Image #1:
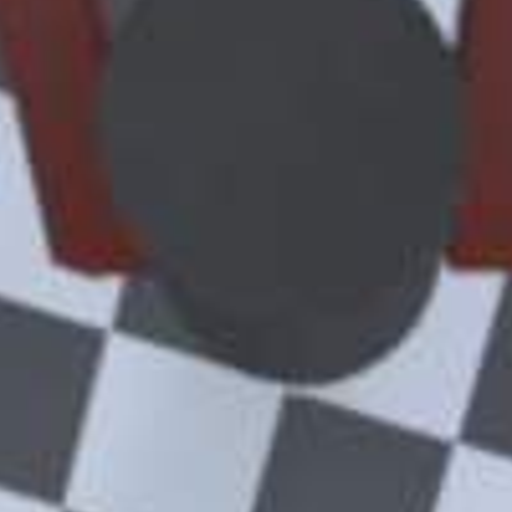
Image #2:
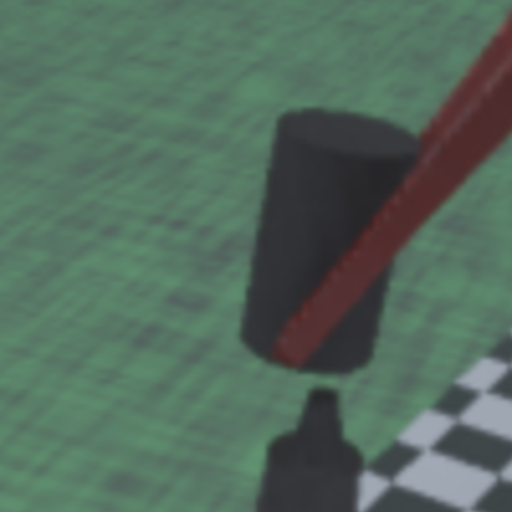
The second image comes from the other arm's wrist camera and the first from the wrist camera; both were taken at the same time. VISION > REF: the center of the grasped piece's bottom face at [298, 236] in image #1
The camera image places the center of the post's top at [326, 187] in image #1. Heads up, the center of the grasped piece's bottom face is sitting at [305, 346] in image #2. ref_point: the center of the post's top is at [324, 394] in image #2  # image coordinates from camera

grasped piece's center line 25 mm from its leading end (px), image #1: [286, 150]
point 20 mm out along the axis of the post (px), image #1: [340, 133]
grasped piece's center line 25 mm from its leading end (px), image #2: [341, 168]
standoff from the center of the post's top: 5.7 mm
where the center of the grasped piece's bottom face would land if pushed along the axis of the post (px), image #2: [300, 382]
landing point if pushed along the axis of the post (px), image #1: [296, 248]

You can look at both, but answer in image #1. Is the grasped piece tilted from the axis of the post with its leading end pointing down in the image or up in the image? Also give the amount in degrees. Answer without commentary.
down, 2.6°

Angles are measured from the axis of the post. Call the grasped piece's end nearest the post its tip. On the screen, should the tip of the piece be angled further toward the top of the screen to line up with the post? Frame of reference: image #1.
Yes

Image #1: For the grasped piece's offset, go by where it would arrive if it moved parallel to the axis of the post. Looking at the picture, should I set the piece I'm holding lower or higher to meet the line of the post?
higher

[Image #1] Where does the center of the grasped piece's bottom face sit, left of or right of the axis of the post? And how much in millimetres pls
left, 2.1 mm

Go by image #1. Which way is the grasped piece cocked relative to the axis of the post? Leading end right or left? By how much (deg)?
right, 3.0°

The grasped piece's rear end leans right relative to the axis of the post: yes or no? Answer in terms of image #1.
no
